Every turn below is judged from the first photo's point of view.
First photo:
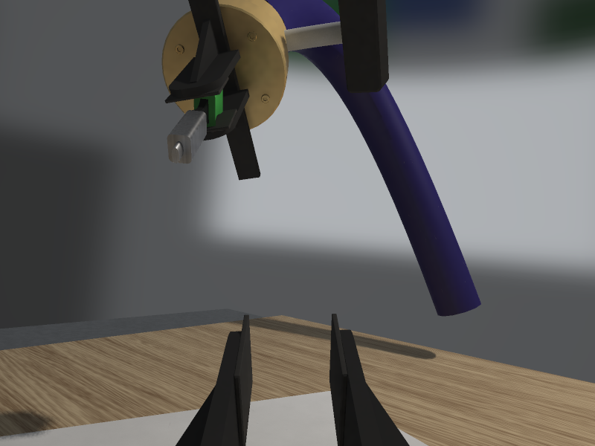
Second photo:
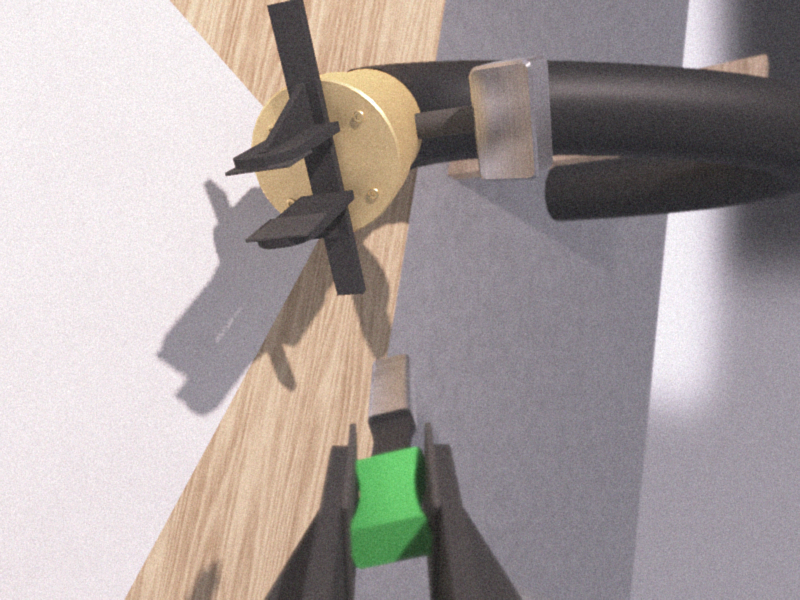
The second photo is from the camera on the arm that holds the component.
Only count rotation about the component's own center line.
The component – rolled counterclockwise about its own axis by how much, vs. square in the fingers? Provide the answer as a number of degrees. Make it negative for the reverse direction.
-15
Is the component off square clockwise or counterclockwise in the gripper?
clockwise
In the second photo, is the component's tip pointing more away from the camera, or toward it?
away
